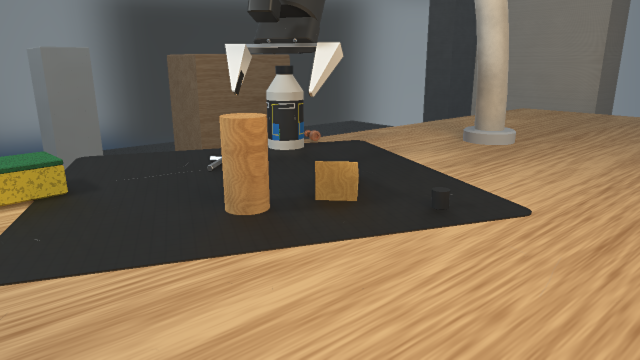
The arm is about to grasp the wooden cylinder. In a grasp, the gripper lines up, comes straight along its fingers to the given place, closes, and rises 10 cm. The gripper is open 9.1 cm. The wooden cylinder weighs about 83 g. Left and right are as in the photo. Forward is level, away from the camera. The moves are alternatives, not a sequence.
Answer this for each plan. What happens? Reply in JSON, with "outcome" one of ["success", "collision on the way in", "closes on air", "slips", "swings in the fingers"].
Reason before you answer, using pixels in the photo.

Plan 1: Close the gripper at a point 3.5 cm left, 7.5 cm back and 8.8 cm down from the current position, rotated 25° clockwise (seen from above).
Open fingertips: (209, 176) and (263, 190)
Their height above the table: 1.6 cm
Way in: a finger hits the wooden cylinder at (266, 176).
Answer: {"outcome": "collision on the way in"}

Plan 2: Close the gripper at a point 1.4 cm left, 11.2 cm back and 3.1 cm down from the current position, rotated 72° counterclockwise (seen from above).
Open fingertips: (209, 142) and (275, 128)
Their height above the table: 7.3 cm
Way in: clear.
The fingers overlap it by 2.8 cm from their tips.
Width at the pads: 4.3 cm
Once gripped, the pads press on it head-on.
Weight: about 83 g
Center of mass: (245, 162)
The pads can hold that.
Answer: {"outcome": "success"}

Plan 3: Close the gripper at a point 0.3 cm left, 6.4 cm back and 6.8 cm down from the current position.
Open fingertips: (227, 160) and (305, 164)
Their height above the table: 3.6 cm
Way in: clear.
Between the pads: nothing. They close 3.1 cm to the side of it.
Answer: {"outcome": "closes on air"}

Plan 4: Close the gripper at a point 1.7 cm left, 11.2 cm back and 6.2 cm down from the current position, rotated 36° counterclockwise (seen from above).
Open fingertips: (195, 171) and (289, 163)
Their height above the table: 4.2 cm
Way in: clear.
The fingers overlap it by 4.0 cm from their tips.
Width at the pads: 4.3 cm
Once gripped, the pads press on it head-on.
Weight: about 83 g
Center of mass: (245, 162)
The pads can hold that.
Answer: {"outcome": "success"}

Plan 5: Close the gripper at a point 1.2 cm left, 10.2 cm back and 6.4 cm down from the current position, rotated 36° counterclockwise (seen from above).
Open fingertips: (204, 170) and (294, 163)
Their height above the table: 4.0 cm
Way in: clear.
The fingers overlap it by 2.8 cm from their tips.
Width at the pads: 4.2 cm
Once gripped, the pads press on it about 10° from head-on.
Weight: about 83 g
Center of mass: (245, 162)
The pads can hold that.
Answer: {"outcome": "success"}
